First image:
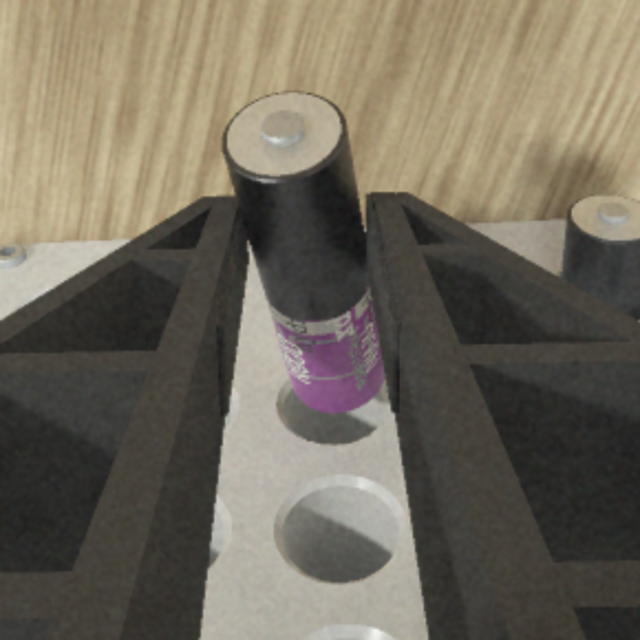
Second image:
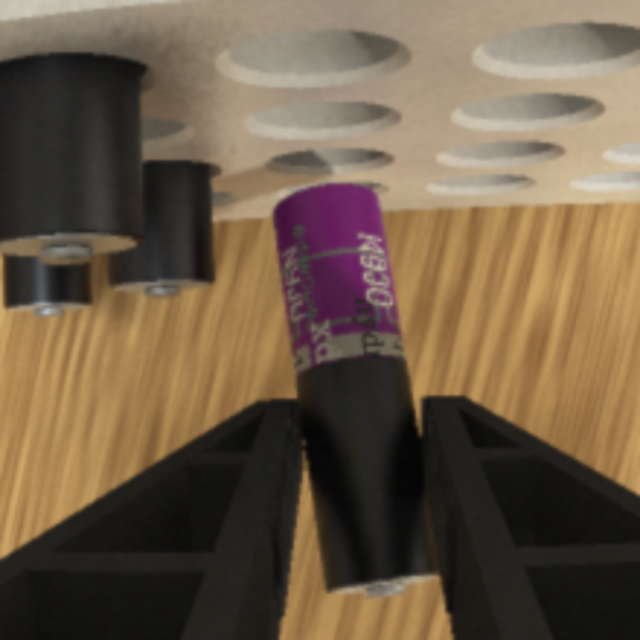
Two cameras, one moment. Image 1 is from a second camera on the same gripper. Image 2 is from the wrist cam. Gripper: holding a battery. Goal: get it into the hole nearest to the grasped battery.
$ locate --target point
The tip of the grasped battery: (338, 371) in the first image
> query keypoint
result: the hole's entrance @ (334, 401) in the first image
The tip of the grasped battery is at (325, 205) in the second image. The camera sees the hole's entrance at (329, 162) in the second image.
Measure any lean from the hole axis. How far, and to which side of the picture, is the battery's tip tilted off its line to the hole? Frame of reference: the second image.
5° to the left

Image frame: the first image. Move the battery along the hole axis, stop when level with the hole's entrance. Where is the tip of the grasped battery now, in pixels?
(339, 399)

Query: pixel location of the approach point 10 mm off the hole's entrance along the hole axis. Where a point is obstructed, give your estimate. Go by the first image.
(332, 350)

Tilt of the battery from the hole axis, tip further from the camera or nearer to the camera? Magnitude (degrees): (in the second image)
15° further

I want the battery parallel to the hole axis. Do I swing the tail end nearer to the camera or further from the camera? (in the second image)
Further

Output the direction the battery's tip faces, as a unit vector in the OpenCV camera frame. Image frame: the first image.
[0.14, 0.67, 0.73]

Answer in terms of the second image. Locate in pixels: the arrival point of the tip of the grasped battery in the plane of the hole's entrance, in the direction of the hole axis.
(323, 163)

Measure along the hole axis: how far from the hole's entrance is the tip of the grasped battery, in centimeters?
0.57 cm

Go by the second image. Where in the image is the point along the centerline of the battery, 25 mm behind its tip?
(353, 386)

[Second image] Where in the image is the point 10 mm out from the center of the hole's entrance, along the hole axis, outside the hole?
(332, 236)

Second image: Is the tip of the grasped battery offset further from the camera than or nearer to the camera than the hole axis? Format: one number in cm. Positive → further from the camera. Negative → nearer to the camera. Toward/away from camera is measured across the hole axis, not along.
0.03
